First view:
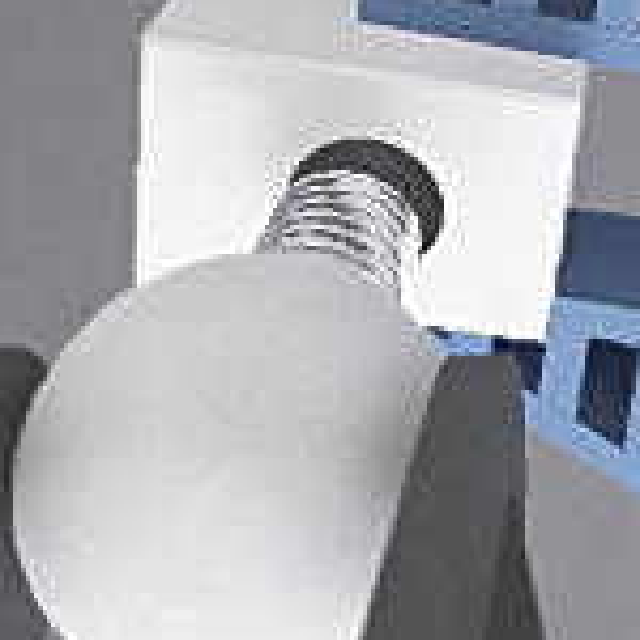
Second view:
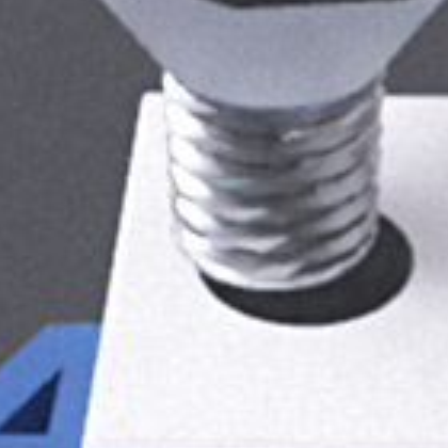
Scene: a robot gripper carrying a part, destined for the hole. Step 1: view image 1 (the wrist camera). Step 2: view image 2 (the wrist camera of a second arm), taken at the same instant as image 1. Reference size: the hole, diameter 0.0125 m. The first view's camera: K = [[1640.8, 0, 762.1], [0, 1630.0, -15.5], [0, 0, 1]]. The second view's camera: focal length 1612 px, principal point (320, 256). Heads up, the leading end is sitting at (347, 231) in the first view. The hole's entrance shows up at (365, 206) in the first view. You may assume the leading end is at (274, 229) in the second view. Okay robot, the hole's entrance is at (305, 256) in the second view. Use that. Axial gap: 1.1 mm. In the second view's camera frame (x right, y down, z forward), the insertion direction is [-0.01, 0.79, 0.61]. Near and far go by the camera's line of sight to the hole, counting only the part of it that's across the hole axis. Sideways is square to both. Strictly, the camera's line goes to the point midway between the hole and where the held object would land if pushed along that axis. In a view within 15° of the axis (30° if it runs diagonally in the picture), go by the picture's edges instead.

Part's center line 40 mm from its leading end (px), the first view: (188, 618)
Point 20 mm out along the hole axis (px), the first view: (303, 363)
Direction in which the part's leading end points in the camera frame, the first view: [-0.01, -0.40, 0.91]
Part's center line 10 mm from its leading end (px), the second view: (273, 78)
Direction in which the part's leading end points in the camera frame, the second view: [-0.01, 0.79, 0.61]
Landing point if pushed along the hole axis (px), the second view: (274, 245)
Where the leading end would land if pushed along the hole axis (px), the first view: (350, 223)

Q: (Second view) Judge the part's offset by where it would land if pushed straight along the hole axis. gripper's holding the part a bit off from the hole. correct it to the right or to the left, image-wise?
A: to the right

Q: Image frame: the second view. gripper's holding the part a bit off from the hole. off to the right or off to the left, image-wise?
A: to the left

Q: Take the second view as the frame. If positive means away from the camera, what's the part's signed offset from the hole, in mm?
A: +1.1 mm

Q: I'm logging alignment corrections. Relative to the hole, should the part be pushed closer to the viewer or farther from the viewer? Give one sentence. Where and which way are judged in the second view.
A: It should be pushed closer to the viewer.
